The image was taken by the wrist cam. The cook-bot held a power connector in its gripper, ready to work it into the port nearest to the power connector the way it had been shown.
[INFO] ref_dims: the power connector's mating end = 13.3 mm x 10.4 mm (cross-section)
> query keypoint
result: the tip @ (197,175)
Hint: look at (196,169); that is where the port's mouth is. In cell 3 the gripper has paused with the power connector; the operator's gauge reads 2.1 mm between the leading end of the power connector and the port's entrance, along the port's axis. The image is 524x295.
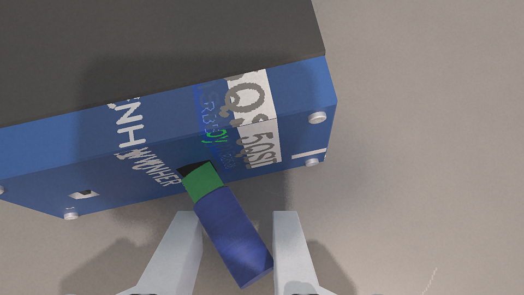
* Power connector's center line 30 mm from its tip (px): (246,256)
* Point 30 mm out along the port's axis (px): (212,263)
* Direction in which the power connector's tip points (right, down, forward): [-0.53, -0.79, 0.30]
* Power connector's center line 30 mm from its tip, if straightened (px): (213,270)
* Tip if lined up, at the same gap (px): (197,175)
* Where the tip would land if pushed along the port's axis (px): (196,169)

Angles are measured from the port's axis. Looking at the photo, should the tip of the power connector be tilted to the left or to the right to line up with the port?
To the right.

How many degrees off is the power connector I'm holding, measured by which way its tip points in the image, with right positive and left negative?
-19.8°

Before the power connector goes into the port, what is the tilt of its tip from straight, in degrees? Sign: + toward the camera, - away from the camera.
-4.2°

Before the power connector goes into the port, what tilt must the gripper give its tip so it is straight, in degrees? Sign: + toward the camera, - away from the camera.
+4.2°
